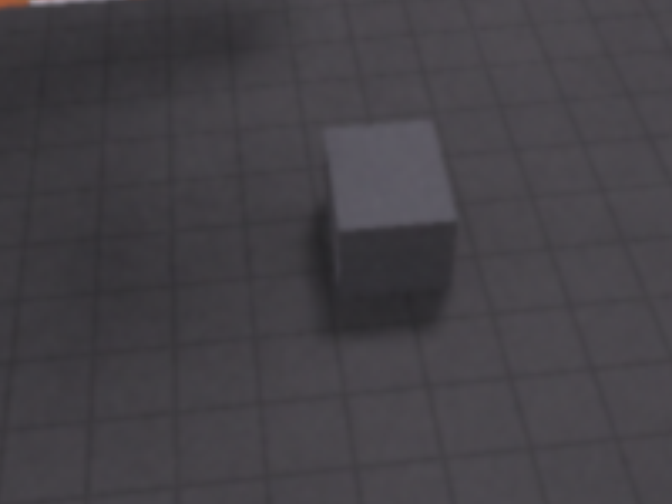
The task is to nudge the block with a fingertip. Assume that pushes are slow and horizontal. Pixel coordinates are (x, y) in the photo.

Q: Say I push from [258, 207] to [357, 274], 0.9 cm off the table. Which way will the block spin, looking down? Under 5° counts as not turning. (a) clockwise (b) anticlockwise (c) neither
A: b
